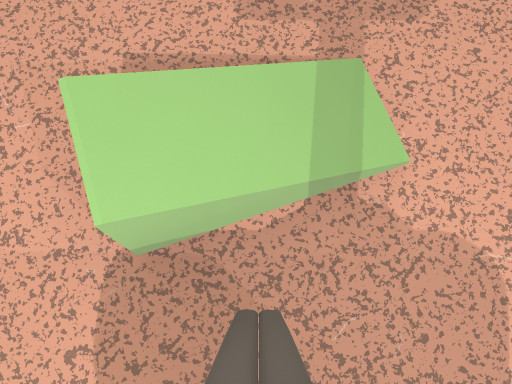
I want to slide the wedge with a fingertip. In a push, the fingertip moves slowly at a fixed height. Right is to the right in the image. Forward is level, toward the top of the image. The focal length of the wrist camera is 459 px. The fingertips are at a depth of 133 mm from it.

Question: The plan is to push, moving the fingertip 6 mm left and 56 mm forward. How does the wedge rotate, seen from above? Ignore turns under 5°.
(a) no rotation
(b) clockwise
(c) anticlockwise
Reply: c

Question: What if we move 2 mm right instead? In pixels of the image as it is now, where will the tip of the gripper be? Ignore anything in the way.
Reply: (263, 320)

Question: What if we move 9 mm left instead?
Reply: (226, 321)
